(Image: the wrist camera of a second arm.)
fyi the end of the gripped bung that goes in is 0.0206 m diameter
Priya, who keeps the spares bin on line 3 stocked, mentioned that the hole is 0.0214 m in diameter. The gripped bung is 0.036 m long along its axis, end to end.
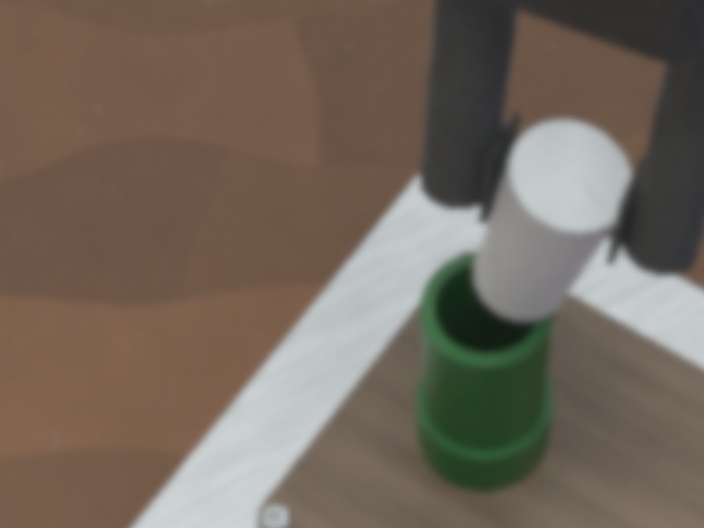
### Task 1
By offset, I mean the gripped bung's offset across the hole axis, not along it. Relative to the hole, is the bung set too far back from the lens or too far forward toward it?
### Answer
Too far back from the lens, 1.4 mm.
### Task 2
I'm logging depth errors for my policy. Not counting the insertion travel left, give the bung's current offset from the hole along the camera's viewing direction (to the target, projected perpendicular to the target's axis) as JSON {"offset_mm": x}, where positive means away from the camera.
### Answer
{"offset_mm": 1.4}
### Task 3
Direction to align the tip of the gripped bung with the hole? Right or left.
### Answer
Left
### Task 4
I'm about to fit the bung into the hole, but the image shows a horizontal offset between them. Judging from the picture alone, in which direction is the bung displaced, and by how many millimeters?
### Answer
Right, 6.3 mm.
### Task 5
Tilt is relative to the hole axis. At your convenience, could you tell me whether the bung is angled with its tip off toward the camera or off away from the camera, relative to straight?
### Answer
Away
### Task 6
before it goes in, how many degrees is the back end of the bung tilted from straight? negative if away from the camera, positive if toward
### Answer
+3°
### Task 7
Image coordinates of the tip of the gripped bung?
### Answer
[520, 277]
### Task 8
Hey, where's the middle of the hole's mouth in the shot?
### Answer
[487, 307]
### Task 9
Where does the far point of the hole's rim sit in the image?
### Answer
[489, 261]
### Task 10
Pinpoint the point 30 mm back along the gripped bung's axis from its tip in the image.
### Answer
[562, 193]
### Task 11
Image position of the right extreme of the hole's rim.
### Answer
[540, 309]
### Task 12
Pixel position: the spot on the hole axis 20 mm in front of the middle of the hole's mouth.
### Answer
[488, 249]
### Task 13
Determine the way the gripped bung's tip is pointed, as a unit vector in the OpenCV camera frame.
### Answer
[-0.19, 0.28, 0.94]
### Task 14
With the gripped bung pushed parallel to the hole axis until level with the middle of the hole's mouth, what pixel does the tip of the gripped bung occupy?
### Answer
[518, 302]
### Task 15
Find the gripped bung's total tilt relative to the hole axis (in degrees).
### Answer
13°
